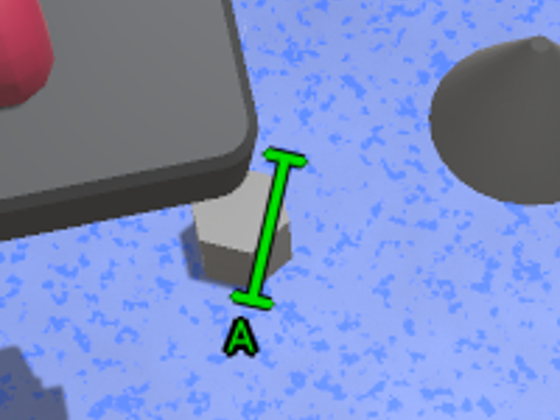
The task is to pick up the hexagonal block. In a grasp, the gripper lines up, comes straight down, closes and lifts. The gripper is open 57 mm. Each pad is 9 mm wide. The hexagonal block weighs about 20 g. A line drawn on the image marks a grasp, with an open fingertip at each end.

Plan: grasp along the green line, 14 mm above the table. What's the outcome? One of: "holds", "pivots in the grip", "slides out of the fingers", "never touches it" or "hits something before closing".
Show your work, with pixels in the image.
Open fingertips: (252, 300) and (285, 157)
Way in: clear.
The fingers overlap it by 12 mm from their tips.
Width at the pads: 30 mm
Once gripped, the pads press on it head-on.
Weight: about 20 g
Center of mass: (241, 227), 10 mm horizontally from the middle of where it's gripped
The pads can hold that.
Answer: holds
